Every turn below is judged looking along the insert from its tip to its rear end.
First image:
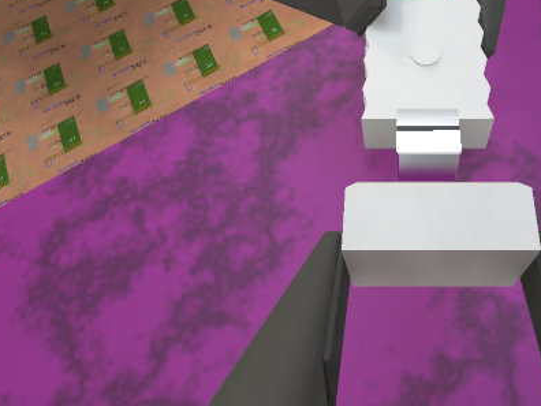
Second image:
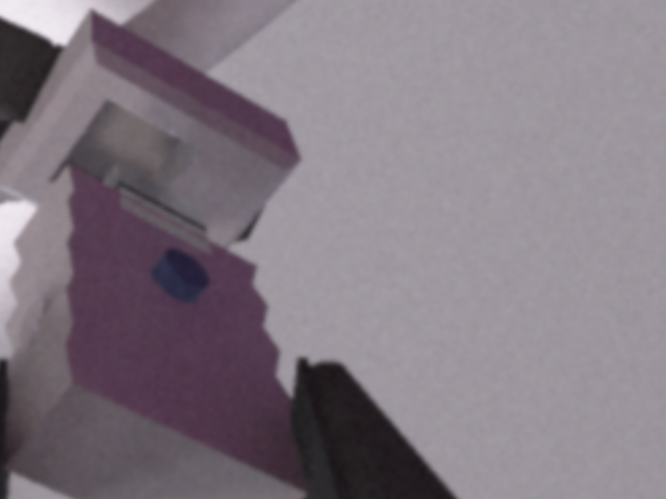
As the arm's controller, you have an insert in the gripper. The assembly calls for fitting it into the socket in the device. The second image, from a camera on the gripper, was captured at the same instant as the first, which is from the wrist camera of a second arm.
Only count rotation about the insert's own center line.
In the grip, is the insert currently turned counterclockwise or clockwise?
Counterclockwise

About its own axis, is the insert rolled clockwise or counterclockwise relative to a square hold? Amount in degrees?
Counterclockwise, 32°
